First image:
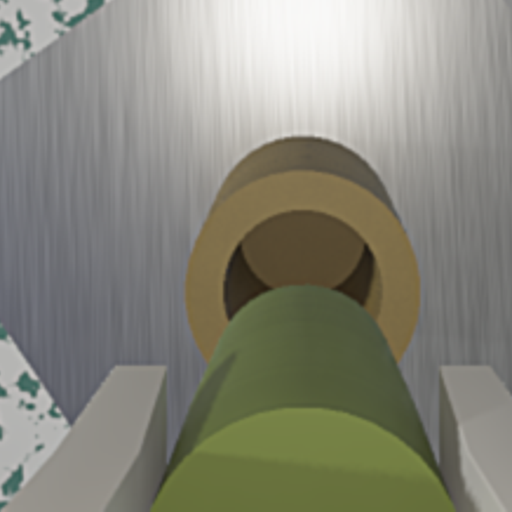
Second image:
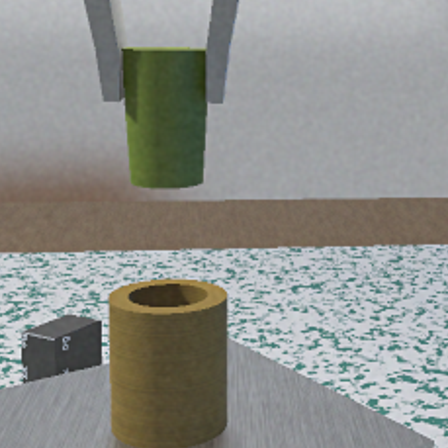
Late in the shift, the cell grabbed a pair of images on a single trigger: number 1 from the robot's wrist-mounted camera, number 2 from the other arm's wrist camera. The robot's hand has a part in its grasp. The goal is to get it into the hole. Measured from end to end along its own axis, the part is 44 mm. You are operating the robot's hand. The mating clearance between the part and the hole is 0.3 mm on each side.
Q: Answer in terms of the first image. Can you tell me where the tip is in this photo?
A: [302, 379]
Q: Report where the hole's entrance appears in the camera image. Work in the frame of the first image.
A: [302, 291]
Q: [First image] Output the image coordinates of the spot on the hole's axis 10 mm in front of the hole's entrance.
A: [302, 309]
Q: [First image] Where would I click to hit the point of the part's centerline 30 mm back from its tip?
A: [302, 496]
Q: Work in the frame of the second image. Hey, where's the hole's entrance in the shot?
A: [168, 295]
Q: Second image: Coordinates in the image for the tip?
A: [167, 182]
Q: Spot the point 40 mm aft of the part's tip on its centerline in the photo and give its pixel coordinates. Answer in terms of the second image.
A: [165, 60]
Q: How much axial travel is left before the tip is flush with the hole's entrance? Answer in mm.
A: 38.7 mm
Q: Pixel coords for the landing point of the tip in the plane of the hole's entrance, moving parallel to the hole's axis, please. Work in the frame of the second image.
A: [168, 295]
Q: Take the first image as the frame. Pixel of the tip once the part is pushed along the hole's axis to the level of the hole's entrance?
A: [302, 291]
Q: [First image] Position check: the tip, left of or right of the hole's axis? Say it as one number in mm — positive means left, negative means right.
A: 0.0
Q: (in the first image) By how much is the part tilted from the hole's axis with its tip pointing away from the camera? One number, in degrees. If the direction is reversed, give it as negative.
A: 0
